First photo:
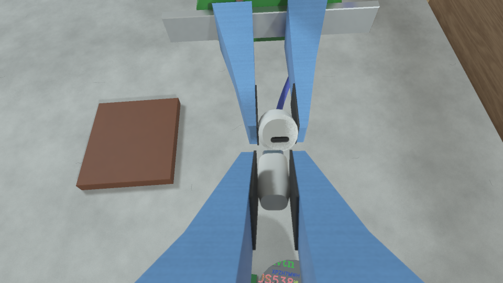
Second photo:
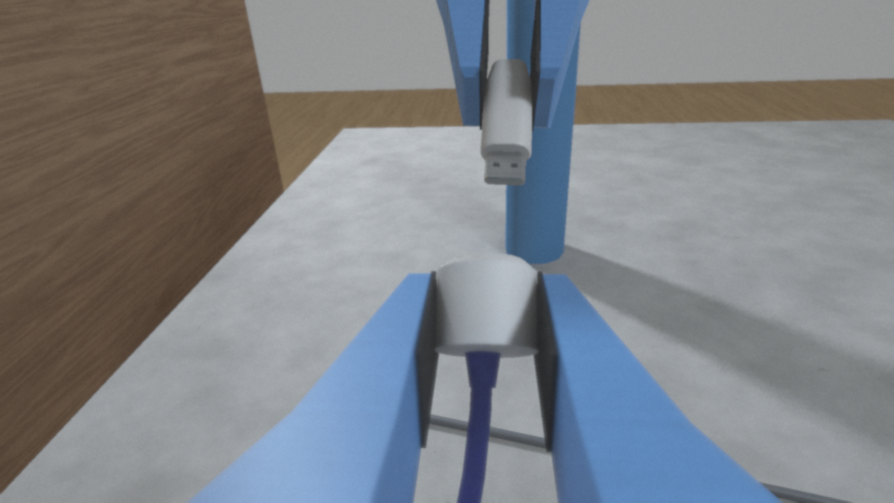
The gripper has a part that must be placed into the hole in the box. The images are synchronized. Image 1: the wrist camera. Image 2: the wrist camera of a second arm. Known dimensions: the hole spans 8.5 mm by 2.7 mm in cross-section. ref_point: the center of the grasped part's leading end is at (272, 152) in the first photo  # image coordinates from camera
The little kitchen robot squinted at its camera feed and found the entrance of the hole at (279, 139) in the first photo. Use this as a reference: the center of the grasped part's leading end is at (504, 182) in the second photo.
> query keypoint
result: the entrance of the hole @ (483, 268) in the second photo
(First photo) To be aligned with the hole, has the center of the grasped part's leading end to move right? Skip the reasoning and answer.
yes

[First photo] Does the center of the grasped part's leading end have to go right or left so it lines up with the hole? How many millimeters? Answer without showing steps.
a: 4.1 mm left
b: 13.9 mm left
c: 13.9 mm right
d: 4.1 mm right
d

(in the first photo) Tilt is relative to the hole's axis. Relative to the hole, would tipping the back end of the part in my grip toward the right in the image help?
Yes

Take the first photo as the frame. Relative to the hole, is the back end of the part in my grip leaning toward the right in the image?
No

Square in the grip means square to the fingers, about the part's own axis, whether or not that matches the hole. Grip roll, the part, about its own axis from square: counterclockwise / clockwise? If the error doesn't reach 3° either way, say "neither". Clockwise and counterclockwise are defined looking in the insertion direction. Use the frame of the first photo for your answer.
neither

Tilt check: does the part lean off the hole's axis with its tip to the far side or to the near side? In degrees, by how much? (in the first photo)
9° to the near side

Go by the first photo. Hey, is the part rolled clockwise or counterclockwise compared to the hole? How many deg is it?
0°
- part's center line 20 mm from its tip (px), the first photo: (273, 180)
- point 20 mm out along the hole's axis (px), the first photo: (283, 153)
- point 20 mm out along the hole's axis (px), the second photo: (483, 174)
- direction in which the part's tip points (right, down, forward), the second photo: [-0.09, 0.88, -0.47]
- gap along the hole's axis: 18.5 mm
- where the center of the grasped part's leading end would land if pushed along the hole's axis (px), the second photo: (505, 269)
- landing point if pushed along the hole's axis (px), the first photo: (270, 140)
